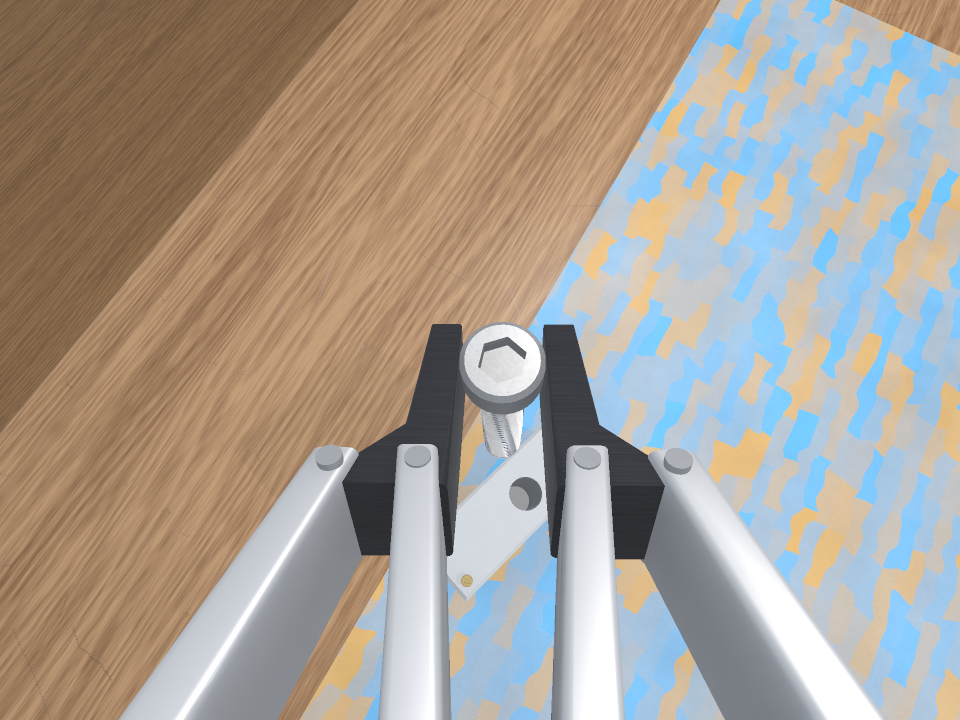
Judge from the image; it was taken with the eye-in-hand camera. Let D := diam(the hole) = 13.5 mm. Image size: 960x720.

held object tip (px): (502, 441)
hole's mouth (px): (525, 493)
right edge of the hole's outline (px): (542, 493)
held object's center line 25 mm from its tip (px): (502, 421)
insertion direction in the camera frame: [-0.04, 0.30, 0.95]
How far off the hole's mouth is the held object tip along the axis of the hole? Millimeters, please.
Hard to tell when looking along the axis: about 42 to 68 mm. A look from the side would settle it.
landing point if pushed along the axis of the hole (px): (492, 461)
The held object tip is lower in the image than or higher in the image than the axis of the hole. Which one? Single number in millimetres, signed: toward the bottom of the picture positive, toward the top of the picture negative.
-13.0
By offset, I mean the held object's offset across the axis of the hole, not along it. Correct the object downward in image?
Yes
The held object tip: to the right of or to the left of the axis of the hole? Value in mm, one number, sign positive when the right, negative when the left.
-13.5
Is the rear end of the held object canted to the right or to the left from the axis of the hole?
left
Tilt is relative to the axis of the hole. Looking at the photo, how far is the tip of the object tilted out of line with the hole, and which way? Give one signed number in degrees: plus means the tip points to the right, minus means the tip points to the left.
4°
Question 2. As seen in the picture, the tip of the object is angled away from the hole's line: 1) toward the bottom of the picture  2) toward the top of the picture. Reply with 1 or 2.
1
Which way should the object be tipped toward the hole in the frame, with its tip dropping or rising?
rising
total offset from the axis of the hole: 18.7 mm
